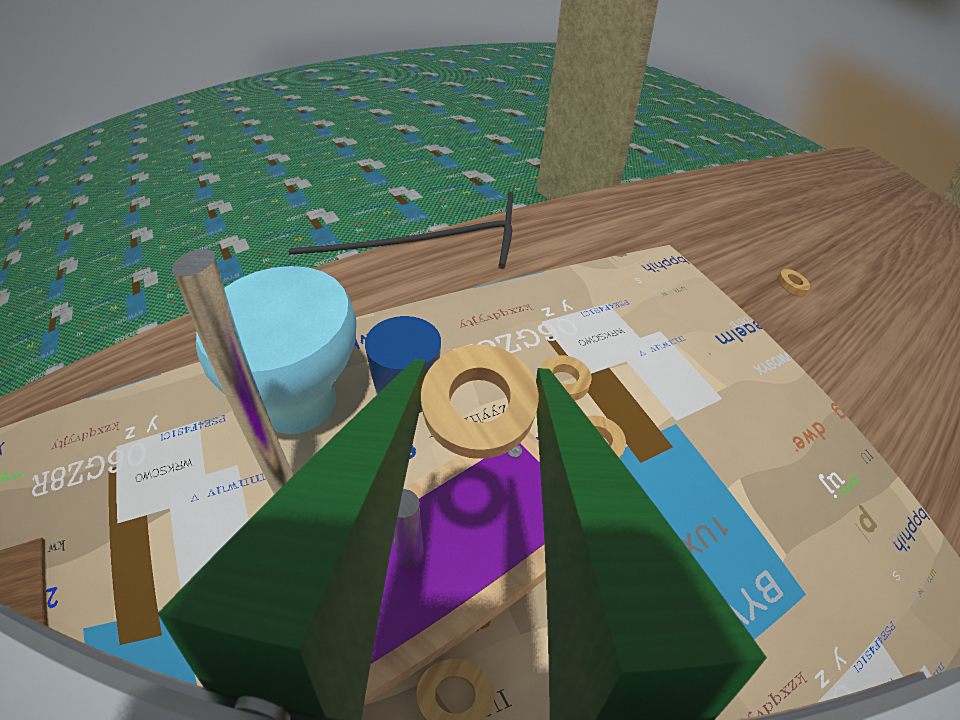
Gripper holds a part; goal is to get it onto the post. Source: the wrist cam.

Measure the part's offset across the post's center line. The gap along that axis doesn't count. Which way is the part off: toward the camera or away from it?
Away from the camera, 4.8 mm.
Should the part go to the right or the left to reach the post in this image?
The left
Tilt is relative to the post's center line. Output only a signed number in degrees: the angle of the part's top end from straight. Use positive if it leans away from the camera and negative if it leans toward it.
-13
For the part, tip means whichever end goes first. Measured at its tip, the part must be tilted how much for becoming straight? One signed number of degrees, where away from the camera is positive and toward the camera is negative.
-13°
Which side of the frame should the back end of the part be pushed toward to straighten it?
Right
